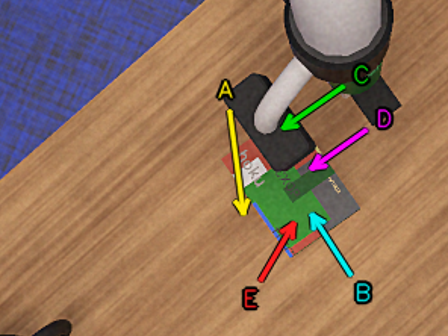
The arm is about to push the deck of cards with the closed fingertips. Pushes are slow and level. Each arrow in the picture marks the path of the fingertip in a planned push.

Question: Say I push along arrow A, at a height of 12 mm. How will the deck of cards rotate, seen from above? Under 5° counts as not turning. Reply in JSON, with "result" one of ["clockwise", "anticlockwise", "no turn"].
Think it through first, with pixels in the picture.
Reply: The push goes from (229, 111) to (243, 213).
In the picture, it goes mostly down.
The center of mass is at (291, 184).
The push's line passes left of the center of mass.
Pushing down, left of the center of mass, turns it counterclockwise.
Answer: {"result": "anticlockwise"}
